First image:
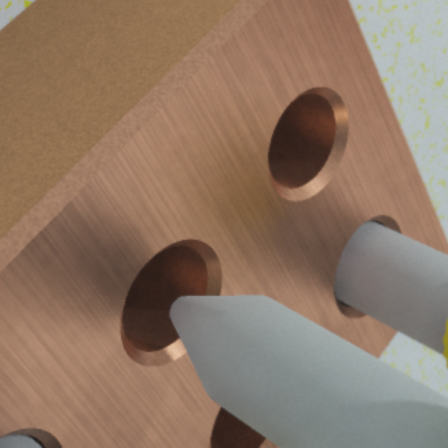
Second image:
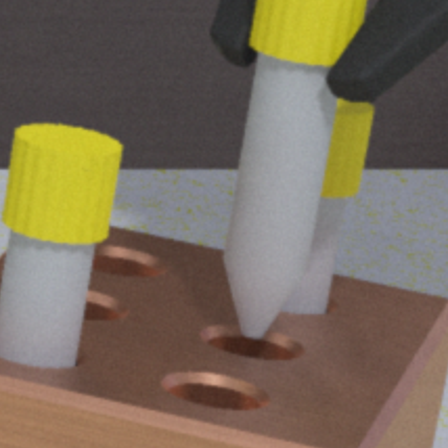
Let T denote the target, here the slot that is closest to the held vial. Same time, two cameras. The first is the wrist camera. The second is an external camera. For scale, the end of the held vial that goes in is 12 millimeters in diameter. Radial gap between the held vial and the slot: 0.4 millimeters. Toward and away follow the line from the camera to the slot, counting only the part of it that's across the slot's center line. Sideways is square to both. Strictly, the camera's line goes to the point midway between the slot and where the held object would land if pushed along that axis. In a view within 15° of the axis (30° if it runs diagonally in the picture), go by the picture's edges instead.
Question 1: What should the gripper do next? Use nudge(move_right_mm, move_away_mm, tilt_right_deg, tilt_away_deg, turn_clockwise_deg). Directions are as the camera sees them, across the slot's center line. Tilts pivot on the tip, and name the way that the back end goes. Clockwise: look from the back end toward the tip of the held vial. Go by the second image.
nudge(0.3, -0.2, 0, 0, 0)
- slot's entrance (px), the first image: (173, 302)
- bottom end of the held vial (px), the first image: (179, 308)
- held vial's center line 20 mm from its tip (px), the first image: (305, 388)
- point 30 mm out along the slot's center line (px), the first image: (371, 428)
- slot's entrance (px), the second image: (252, 342)
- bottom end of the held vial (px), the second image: (252, 334)
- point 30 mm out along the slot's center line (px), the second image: (288, 146)
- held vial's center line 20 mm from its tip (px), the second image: (275, 204)
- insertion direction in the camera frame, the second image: [-0.11, 0.95, 0.30]
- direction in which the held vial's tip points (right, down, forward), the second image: [-0.10, 0.95, 0.30]
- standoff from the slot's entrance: 1.1 mm
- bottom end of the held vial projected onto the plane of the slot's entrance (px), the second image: (250, 341)
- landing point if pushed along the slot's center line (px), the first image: (173, 305)
